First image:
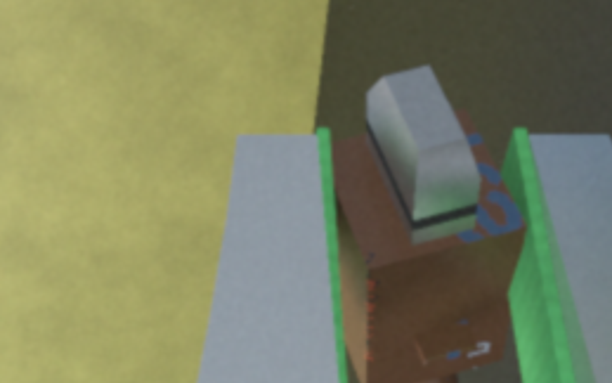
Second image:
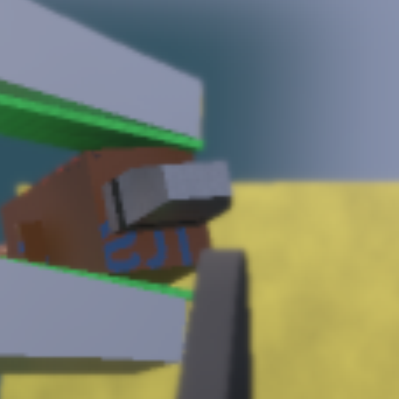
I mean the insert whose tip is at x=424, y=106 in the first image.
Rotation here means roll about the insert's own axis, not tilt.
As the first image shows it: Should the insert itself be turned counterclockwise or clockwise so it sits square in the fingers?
clockwise

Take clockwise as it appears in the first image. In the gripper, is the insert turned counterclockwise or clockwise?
counterclockwise

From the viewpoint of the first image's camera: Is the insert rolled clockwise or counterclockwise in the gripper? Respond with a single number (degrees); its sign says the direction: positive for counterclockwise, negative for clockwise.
+14.6
